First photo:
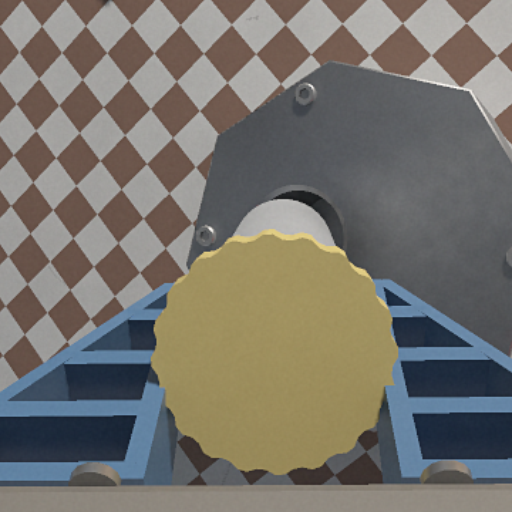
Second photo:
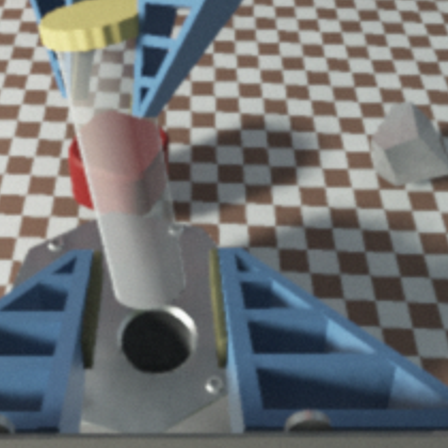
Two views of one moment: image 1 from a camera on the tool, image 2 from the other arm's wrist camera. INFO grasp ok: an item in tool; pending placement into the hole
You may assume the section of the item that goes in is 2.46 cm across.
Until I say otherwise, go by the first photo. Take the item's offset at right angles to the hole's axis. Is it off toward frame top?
No
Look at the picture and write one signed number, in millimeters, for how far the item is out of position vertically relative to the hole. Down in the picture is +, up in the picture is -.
+2.3 mm
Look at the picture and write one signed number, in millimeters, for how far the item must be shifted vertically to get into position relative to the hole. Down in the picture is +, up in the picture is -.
-2.3 mm
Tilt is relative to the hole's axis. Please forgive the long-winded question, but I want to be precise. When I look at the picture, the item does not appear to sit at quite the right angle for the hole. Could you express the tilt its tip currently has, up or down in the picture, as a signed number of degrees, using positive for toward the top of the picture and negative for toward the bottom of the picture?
+8°
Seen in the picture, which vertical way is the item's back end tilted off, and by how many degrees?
Down, 8°
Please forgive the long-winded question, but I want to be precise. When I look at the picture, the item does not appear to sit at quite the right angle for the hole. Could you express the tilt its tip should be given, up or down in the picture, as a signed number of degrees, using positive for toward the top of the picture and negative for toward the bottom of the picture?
-8°
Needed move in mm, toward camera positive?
-5.2 mm
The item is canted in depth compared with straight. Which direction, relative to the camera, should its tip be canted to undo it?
Toward the camera
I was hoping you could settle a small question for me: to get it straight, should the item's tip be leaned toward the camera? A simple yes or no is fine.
Yes
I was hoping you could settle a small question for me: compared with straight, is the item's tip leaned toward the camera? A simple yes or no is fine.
No
